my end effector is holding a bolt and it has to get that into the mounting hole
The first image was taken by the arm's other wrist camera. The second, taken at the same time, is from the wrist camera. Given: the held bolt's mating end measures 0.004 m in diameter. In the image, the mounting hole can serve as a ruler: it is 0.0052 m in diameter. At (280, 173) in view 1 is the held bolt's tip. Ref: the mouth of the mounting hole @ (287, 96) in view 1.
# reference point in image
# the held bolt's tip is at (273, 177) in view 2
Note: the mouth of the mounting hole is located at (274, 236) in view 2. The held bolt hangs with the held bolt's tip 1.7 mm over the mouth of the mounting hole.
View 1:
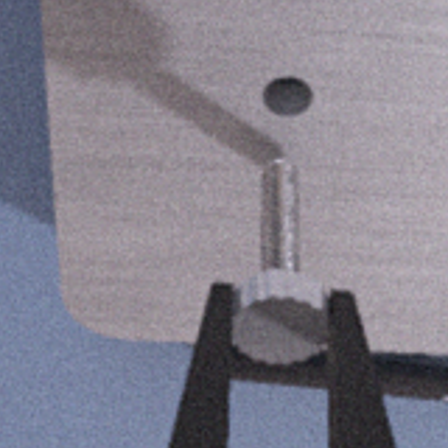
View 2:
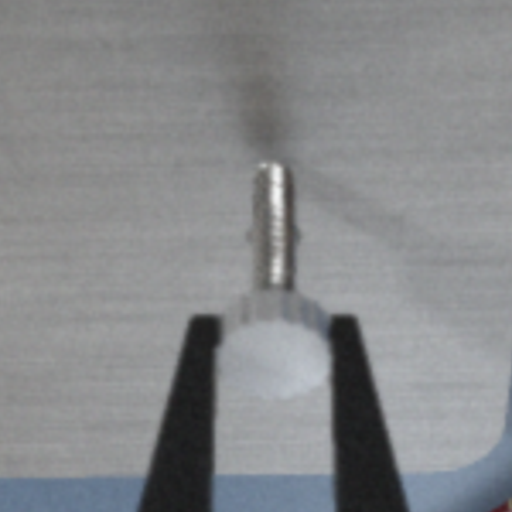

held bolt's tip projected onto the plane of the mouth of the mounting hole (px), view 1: (280, 163)
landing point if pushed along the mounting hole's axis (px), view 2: (273, 165)
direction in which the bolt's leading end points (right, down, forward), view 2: [0.00, -0.72, 0.70]

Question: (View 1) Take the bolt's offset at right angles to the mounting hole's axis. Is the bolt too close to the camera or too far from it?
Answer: Too far

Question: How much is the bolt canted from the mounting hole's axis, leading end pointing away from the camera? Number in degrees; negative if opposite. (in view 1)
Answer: 0
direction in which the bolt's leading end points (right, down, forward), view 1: [0.00, -0.72, 0.70]
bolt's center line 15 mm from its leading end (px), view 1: (279, 275)
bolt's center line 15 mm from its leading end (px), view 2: (273, 296)

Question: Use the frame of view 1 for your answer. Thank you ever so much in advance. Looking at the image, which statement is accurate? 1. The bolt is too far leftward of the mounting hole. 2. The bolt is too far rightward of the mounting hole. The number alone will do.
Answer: 1

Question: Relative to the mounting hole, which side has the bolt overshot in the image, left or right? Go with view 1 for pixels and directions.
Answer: Left
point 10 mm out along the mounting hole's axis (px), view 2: (274, 312)
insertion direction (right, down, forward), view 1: [0.00, -0.72, 0.70]
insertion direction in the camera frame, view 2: [0.00, -0.72, 0.70]
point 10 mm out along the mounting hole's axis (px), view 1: (287, 161)

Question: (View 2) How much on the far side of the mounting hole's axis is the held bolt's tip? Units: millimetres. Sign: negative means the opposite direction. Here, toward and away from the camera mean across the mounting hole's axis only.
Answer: -9
